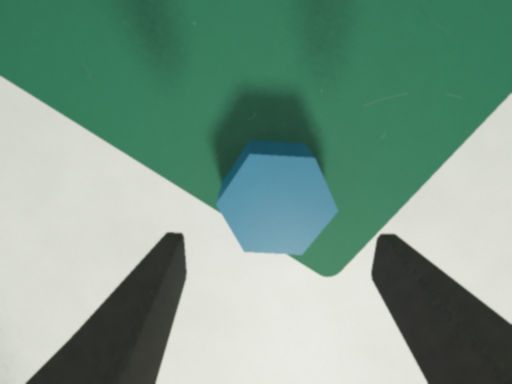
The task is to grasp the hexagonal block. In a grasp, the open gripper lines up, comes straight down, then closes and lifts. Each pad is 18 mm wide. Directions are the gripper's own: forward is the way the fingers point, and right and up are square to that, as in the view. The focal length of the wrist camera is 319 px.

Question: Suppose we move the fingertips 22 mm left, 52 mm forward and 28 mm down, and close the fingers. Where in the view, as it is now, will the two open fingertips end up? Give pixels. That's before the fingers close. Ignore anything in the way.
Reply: (165, 245) and (285, 245)

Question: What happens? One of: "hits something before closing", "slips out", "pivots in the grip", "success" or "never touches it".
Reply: hits something before closing
